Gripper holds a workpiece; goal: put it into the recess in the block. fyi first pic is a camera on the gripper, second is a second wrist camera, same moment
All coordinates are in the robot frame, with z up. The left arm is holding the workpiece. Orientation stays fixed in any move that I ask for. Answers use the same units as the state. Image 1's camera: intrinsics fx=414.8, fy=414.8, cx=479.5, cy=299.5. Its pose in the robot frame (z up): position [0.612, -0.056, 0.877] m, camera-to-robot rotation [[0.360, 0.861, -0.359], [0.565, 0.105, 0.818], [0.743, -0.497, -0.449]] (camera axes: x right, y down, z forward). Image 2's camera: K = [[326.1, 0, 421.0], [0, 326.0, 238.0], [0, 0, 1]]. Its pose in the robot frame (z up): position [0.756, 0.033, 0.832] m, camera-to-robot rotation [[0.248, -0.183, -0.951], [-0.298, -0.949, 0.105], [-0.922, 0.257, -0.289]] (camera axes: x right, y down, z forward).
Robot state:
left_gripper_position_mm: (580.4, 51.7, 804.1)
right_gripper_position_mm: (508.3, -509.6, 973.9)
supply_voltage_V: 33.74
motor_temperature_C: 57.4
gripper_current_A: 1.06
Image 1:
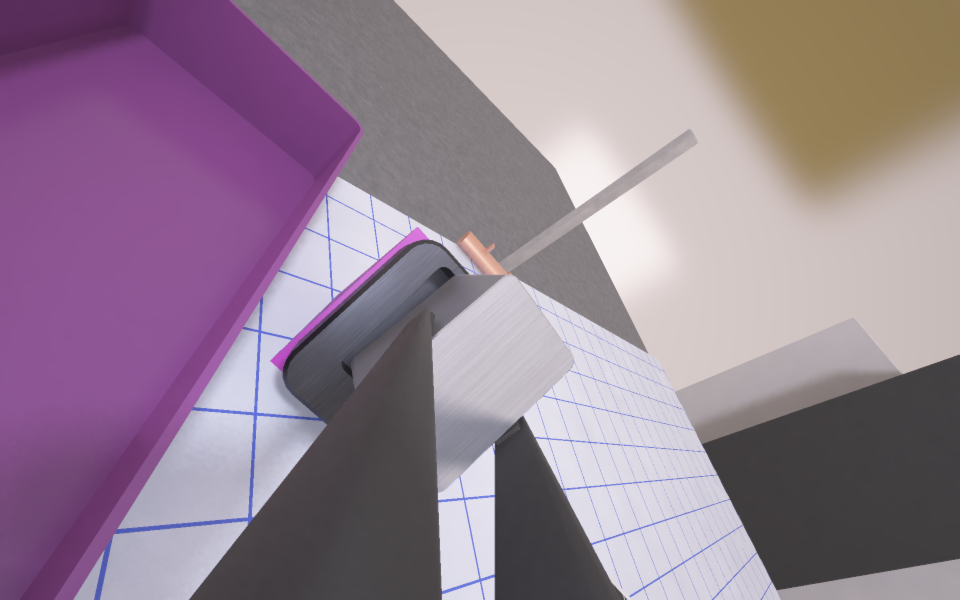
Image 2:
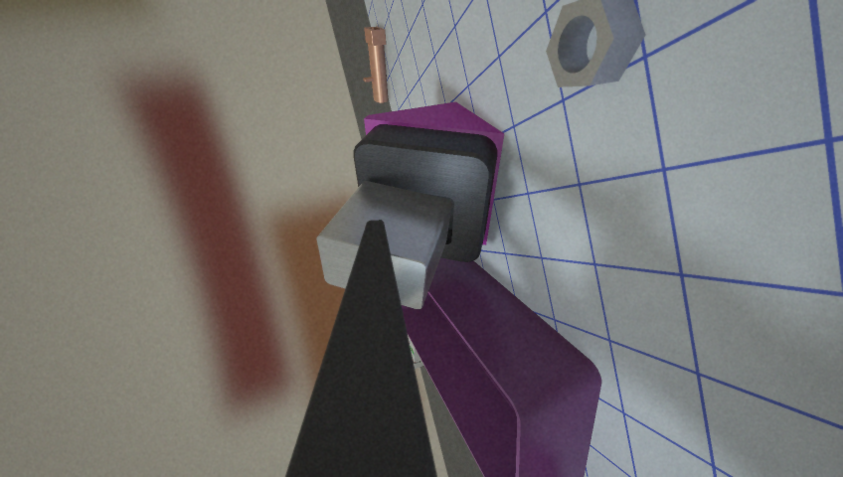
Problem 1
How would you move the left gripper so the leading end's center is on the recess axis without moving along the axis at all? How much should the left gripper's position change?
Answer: (-2.3, -2.9, -0.9)
